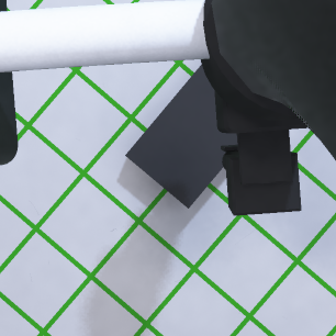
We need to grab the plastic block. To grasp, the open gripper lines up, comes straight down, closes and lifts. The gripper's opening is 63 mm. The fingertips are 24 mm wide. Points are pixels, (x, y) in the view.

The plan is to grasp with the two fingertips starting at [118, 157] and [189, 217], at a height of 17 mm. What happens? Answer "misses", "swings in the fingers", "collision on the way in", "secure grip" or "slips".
secure grip
